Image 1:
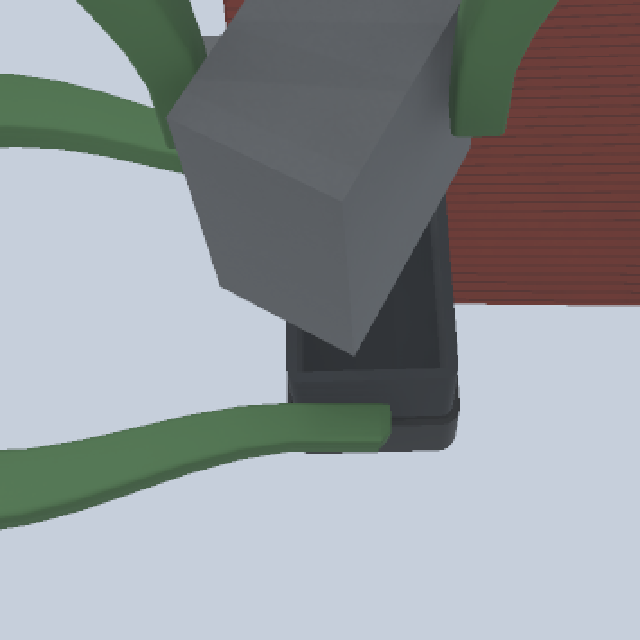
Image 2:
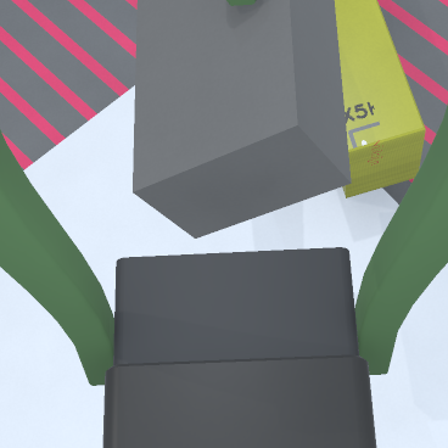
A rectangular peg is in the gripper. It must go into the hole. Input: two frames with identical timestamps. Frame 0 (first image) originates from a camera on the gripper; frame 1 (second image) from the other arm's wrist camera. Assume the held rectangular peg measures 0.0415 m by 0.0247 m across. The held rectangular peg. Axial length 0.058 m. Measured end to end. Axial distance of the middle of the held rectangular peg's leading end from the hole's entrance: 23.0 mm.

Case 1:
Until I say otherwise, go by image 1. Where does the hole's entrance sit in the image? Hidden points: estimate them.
(367, 255)
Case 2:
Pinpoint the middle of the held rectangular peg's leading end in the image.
(347, 215)
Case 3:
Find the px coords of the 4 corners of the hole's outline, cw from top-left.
(293, 153), (432, 148), (448, 367), (296, 372)
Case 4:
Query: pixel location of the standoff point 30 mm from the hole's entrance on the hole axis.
(365, 183)
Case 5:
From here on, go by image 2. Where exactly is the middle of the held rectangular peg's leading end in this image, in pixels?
(241, 187)
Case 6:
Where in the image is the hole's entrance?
(233, 287)
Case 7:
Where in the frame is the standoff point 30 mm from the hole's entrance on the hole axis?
(229, 170)
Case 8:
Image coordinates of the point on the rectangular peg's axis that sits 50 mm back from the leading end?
(235, 14)
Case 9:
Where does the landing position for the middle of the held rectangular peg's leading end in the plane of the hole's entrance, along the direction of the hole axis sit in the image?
(244, 280)
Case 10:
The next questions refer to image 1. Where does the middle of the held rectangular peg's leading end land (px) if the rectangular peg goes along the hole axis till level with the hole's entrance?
(350, 268)
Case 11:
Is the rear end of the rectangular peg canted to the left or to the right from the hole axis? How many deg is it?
0 degrees
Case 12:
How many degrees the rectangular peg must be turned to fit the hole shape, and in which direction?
30° counterclockwise
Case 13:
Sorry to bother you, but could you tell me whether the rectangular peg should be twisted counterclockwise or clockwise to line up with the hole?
Counterclockwise
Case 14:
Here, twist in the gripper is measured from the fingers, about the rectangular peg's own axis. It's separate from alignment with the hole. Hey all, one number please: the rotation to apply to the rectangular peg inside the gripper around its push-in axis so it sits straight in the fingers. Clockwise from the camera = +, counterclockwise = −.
-30°
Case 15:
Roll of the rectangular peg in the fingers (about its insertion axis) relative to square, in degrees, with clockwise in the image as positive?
30°
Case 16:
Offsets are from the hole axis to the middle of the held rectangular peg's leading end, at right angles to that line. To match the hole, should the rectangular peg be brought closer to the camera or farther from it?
Farther
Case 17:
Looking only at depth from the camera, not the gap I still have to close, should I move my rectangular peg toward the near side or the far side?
Toward the far side.
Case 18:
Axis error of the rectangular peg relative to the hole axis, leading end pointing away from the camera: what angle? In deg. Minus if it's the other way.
0
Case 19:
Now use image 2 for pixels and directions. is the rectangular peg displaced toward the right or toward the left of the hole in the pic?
toward the right
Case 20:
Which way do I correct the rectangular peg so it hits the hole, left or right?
left
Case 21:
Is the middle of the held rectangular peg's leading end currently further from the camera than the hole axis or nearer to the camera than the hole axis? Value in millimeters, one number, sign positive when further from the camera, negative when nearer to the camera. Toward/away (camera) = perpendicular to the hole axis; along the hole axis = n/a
-3.1
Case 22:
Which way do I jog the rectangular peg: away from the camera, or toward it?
away
